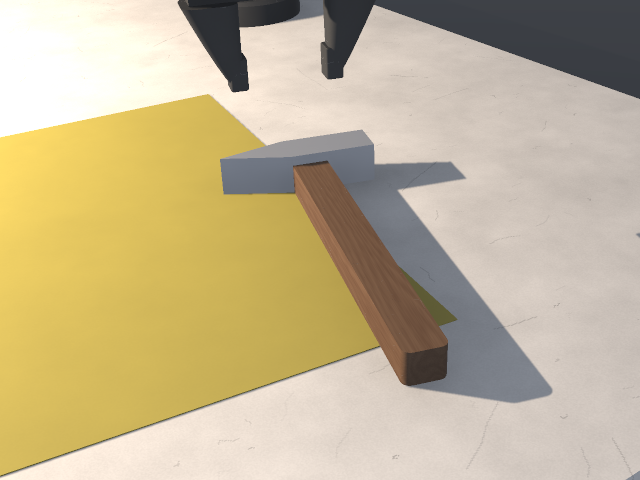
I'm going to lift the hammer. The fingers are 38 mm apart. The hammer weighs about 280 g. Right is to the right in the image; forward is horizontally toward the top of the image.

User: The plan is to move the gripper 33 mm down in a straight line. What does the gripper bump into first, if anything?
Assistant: Nothing
